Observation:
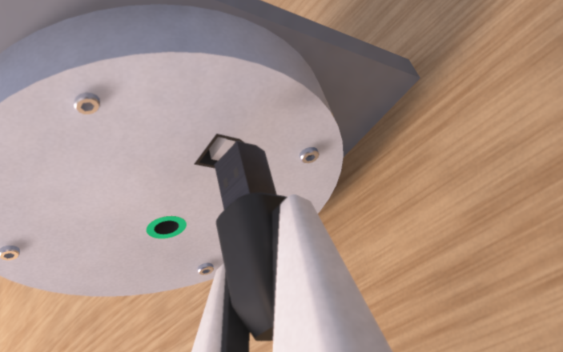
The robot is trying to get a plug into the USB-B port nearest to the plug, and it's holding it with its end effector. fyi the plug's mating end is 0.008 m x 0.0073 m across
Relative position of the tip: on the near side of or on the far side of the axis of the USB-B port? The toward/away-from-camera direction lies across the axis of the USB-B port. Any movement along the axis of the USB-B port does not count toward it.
Near side

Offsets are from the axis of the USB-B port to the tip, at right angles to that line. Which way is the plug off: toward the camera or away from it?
Toward the camera, 6.4 mm.

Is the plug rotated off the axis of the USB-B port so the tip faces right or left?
Right

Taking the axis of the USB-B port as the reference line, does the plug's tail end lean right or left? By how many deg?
Left, 2°

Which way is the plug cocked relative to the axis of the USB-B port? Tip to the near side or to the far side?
Near side

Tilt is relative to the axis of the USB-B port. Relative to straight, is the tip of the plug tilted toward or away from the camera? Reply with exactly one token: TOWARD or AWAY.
TOWARD
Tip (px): (241, 155)
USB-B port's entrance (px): (224, 153)
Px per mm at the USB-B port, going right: 4.9
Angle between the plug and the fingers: 20°
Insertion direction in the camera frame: [-0.24, -0.73, 0.64]
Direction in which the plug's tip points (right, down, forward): [-0.22, -0.80, 0.56]
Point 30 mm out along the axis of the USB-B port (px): (258, 285)
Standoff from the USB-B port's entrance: 6.6 mm
